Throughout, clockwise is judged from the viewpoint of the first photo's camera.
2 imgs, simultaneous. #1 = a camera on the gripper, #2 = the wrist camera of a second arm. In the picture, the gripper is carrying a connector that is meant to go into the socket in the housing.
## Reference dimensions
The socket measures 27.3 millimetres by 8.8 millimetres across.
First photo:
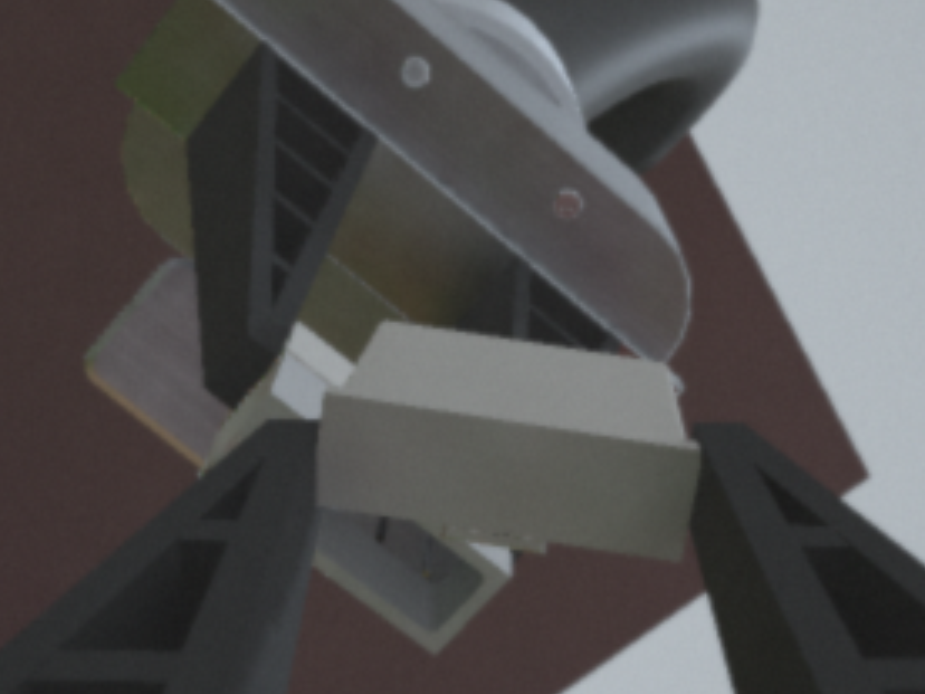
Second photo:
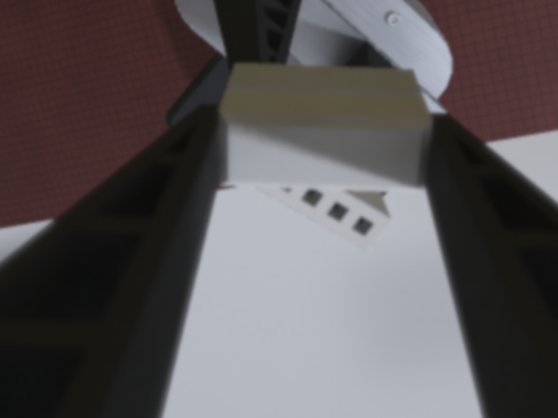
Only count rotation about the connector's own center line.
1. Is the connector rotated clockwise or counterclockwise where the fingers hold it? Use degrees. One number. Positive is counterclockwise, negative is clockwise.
-7.5
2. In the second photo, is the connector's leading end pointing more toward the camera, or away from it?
Toward
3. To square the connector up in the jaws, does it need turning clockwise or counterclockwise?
Counterclockwise
